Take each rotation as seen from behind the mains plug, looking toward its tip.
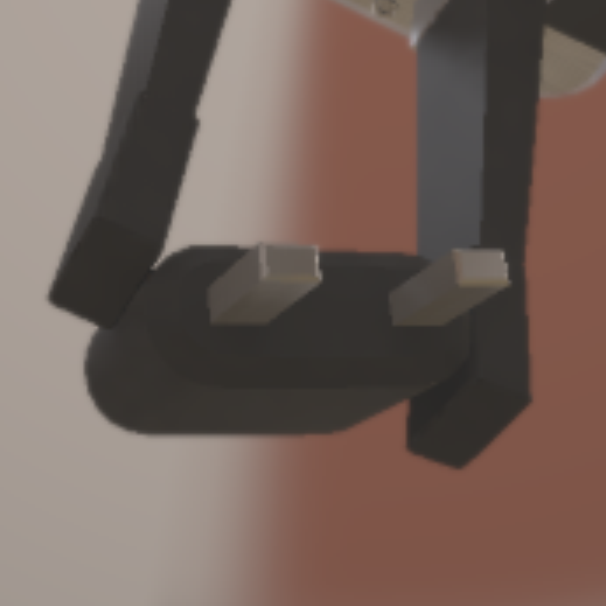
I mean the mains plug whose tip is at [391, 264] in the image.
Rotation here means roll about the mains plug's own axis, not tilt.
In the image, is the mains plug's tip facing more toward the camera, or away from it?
Toward
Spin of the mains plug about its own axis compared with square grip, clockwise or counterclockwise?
Clockwise
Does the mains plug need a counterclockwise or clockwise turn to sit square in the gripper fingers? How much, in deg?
Counterclockwise, 22 degrees
